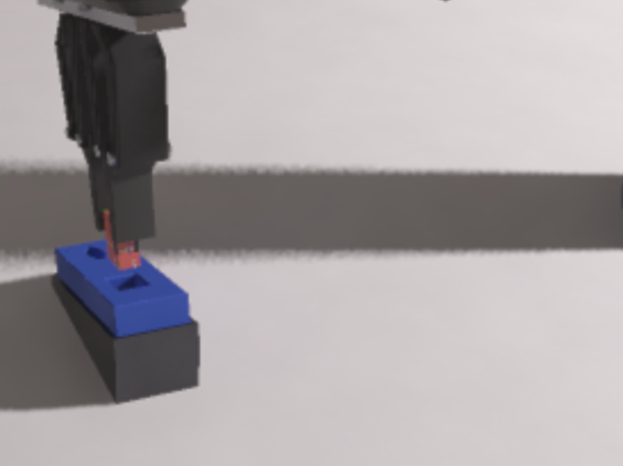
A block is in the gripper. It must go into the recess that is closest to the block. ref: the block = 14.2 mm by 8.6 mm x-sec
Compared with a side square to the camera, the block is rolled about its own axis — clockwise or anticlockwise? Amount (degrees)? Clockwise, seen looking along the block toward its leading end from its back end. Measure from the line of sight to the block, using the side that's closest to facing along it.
Unclear from this view: probably between 9 degrees clockwise and 21 degrees anticlockwise. A closer look or another angle would help.
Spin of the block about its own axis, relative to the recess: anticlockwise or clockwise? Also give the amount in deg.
Hard to tell from this view: probably between 14 degrees clockwise and 16 degrees anticlockwise. I'd look again from closer, or from another side.
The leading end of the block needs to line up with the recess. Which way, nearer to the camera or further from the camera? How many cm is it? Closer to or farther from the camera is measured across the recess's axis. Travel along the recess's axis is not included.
Hard to tell from this view: somewhere between 0.40 cm nearer and 0.80 cm further. I'd look again from closer, or from another side.
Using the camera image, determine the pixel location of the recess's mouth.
(127,281)
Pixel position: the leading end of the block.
(124,262)
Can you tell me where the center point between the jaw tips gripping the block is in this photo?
(125,232)
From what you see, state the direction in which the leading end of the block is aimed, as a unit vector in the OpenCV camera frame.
[0.07, 0.90, 0.42]
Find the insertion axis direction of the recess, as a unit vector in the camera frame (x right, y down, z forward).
[0.07, 0.93, 0.35]
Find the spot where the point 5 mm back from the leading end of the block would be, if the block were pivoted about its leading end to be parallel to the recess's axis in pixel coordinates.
(123,250)
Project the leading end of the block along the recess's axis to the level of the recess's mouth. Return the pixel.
(126,283)
